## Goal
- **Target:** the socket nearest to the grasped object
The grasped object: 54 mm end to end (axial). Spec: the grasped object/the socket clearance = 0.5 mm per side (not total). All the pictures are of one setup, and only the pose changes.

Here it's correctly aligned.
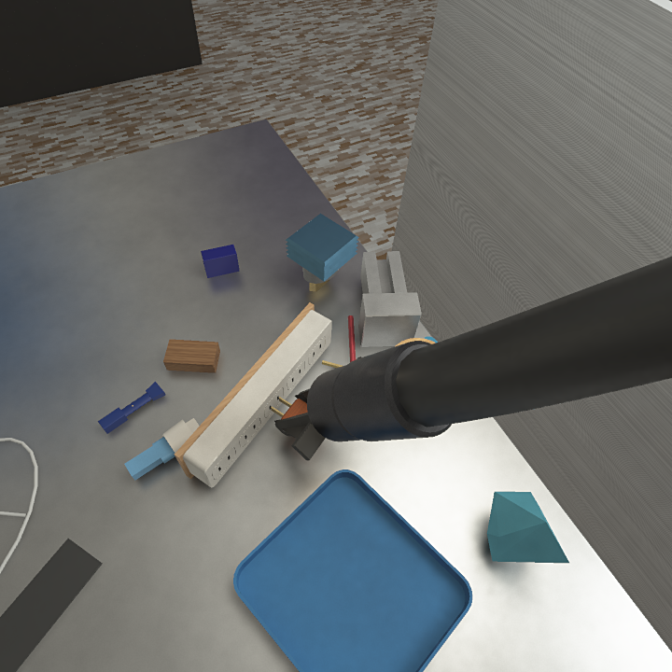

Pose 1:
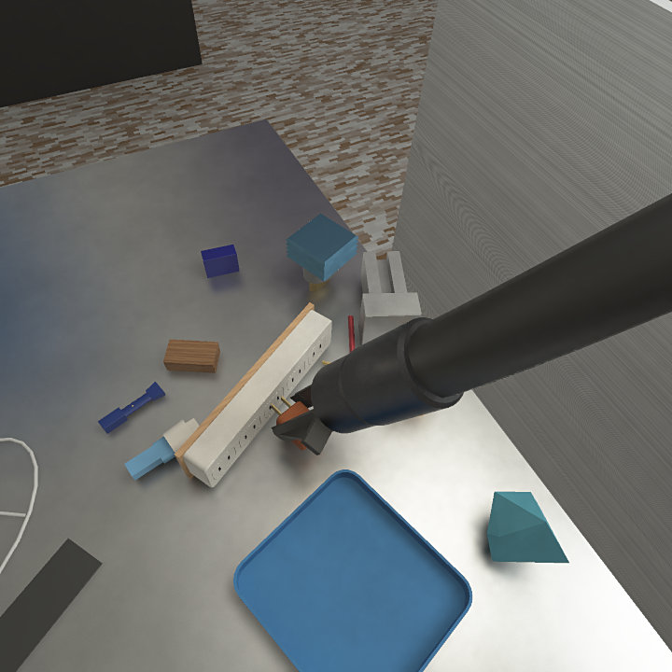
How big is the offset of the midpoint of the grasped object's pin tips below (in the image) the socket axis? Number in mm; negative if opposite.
-2.2
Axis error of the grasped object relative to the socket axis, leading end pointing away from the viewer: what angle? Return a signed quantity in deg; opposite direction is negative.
4
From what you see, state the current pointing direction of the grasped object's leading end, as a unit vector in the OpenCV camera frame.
[-0.71, -0.61, 0.37]

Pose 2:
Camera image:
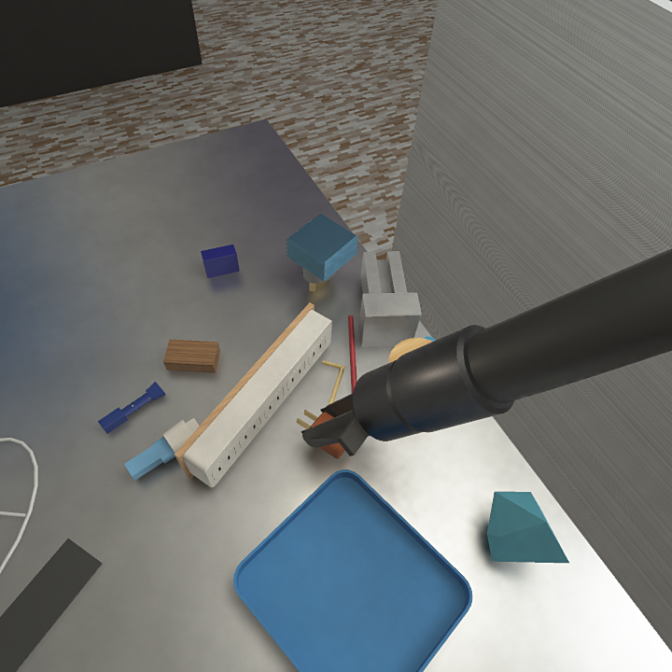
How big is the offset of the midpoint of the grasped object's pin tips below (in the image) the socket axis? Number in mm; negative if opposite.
-2.9
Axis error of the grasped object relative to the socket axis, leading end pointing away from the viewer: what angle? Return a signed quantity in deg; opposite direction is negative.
0
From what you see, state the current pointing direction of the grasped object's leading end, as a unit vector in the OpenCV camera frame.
[-0.84, -0.47, 0.28]

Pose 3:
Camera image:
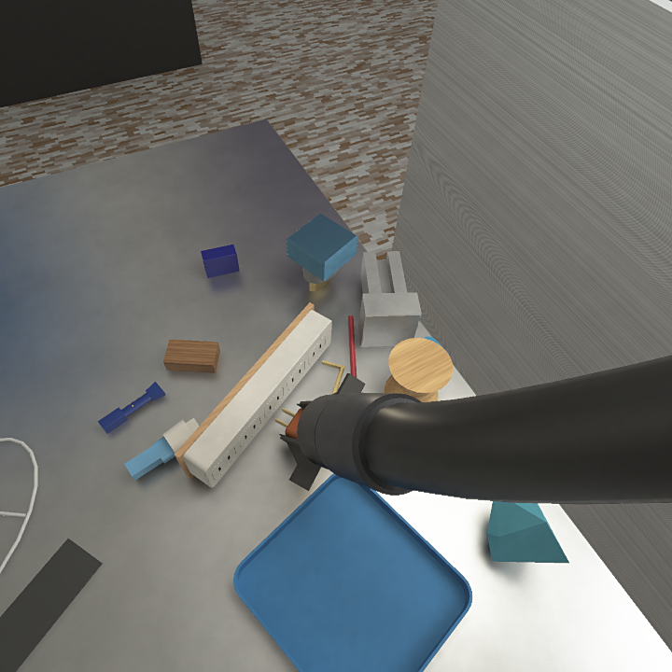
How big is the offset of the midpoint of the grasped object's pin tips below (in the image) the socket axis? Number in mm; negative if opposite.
7.2
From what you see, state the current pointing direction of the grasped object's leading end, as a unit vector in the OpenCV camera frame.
[-0.87, -0.40, 0.28]

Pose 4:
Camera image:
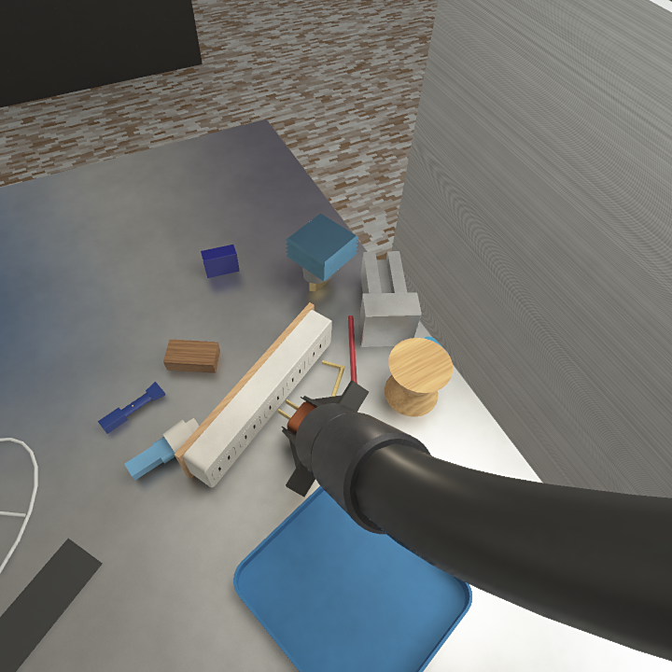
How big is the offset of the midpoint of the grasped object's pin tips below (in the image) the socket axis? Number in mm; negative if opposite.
-1.6
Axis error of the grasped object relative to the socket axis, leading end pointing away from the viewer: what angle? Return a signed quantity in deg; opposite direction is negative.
-2
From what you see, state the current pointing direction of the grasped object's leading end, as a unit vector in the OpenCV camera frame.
[-0.83, -0.49, 0.25]
